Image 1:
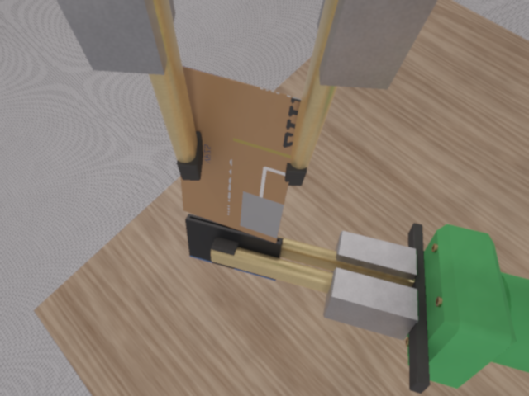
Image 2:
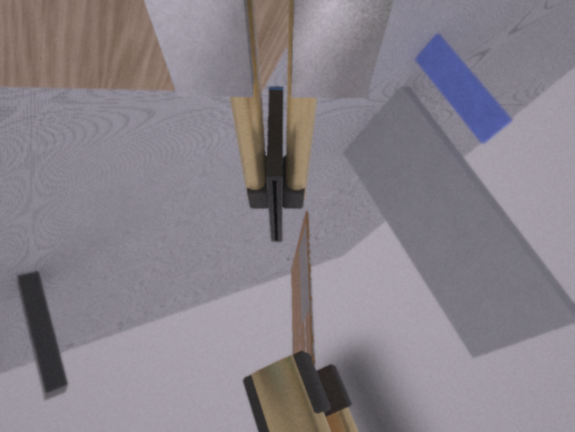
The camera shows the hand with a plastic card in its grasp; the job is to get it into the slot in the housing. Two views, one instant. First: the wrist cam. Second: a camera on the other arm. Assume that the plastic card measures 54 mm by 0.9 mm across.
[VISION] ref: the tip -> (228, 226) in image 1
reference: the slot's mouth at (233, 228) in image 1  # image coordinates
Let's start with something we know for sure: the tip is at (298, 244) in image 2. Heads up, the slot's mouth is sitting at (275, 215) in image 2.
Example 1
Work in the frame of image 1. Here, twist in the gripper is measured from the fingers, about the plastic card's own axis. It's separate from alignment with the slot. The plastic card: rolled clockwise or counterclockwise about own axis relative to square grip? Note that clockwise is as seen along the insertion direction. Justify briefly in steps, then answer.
Across its tip, its midline runs from (185, 211) to (273, 241)
Square in the fingers, that would run from (180, 222) to (276, 229)
So it's rolled about 19° clockwise
=> Clockwise
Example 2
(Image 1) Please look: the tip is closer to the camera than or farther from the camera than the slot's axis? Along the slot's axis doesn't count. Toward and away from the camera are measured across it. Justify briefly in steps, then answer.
Image 1: tip at (228, 226), slot at (233, 228)
Image 2: tip at (298, 244), slot at (275, 215)
Let g be the gap along the axis, d the offset away from image 1's camera, and s the offset to the right in image 1
s ≈ -2.7 mm
In image 1 it looks 1.3 mm out along the axis: 0.64 g + 0.77 d + 0.01 s = 1.3
In image 2 it looks 10.5 mm out along the axis: 0.91 g + 0.14 d - 0.38 s = 10.5
Solving: g = 11.6 mm, d = -7.9 mm
=> Closer
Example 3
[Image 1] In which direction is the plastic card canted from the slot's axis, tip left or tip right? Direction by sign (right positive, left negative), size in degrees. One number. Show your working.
Tip at (228, 226)
50 mm back along its center line: (232, 155)
If it were straight, that would be at (228, 152)
The difference has a component of 3.7 px right
At about 2.27 px/mm, that's 3.7 / 2.27 = 1.6 mm
Its tail end leans asin(1.6 / 50) = 2° that way, so its tip points left
=> -2
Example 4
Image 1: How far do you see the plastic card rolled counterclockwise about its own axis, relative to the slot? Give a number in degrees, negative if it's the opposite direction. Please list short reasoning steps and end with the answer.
Across its tip, its midline runs from (185, 211) to (273, 241)
Matched to the slot, that would run from (184, 213) to (274, 239)
So it's rolled about 4° clockwise
=> -4
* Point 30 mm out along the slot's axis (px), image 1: (234, 191)
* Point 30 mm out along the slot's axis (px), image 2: (274, 294)
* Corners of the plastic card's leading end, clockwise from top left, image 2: (305, 212), (307, 212), (293, 267), (291, 267)
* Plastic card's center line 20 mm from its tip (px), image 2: (299, 298)
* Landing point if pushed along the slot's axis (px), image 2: (298, 215)
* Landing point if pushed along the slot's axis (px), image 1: (228, 239)
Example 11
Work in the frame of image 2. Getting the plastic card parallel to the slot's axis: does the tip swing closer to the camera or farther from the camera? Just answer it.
Closer
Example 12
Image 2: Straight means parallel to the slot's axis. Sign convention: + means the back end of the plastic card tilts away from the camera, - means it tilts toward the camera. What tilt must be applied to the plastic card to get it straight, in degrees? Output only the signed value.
+2
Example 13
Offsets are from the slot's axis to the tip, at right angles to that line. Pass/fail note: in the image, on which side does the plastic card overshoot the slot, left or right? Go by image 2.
Right
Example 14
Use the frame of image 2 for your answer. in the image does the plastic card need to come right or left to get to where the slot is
left
